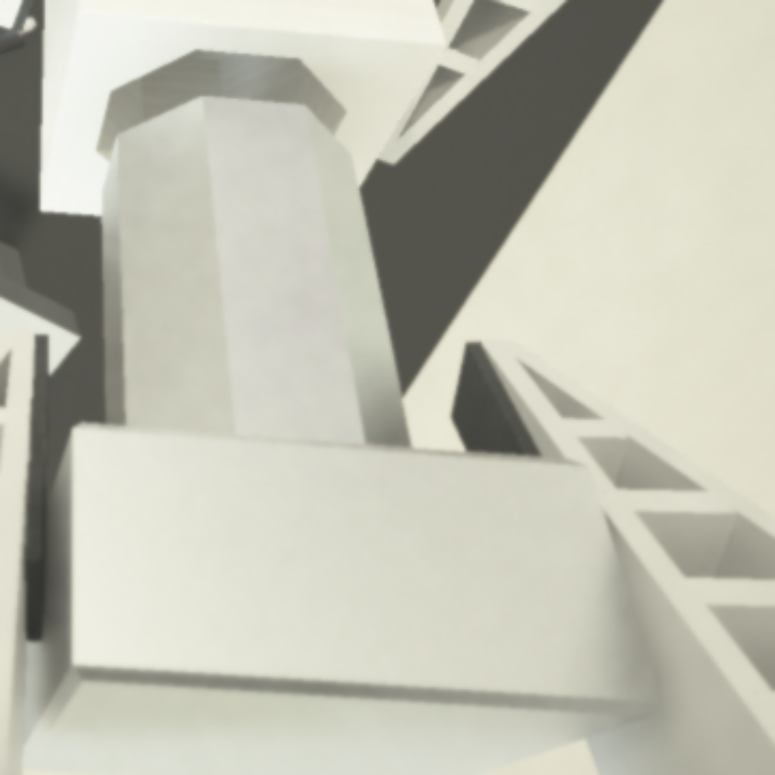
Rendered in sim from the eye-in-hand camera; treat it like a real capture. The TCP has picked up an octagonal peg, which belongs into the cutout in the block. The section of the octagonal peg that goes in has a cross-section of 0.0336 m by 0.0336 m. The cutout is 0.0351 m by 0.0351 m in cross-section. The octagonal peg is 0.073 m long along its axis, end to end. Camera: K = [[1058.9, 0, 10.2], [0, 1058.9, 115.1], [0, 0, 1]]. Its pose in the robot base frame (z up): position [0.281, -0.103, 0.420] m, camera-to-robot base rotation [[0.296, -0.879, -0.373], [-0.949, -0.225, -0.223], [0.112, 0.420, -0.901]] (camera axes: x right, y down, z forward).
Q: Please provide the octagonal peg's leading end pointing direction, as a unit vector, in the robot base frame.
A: [0.45, 0.00, -0.89]
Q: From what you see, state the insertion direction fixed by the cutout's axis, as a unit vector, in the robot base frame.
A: [0.46, 0.00, -0.89]
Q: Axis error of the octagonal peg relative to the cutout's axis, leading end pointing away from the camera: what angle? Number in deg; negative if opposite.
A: 0
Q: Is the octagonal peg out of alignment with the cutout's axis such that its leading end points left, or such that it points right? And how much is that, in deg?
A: 0 degrees
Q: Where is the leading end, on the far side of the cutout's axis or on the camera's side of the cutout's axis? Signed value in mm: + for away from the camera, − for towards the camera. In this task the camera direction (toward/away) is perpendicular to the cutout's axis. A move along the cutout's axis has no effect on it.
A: 0
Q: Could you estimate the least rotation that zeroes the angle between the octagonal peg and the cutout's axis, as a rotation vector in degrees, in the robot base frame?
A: [0, 0, 0]
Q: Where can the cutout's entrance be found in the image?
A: (217, 131)
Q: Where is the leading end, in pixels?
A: (222, 173)
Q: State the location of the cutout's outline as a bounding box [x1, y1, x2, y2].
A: [97, 50, 341, 199]
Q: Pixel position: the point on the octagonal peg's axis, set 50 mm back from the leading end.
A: (260, 521)
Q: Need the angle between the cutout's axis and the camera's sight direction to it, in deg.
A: 52 degrees
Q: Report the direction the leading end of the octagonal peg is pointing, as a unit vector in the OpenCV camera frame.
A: [0.04, -0.77, 0.63]
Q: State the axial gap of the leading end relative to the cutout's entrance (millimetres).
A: 8 mm
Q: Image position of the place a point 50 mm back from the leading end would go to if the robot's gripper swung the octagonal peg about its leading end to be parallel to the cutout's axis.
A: (261, 522)
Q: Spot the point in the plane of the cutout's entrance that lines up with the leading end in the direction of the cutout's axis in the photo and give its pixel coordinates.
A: (218, 130)
